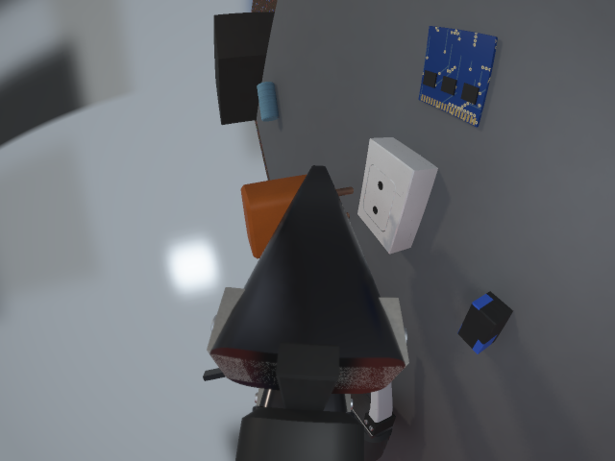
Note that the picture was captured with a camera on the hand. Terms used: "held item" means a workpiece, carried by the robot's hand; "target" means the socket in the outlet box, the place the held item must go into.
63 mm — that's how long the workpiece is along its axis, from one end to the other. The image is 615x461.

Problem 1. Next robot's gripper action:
It's lined up and straight, so slide it straight in.

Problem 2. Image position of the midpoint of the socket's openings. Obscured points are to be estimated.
(377, 198)

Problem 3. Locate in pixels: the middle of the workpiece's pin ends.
(350, 203)

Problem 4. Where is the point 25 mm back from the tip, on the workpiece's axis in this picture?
(312, 210)

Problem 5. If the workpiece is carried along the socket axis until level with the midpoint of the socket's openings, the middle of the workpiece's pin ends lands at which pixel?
(377, 198)

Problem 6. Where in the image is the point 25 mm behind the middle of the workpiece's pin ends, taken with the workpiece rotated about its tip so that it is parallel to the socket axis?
(312, 210)
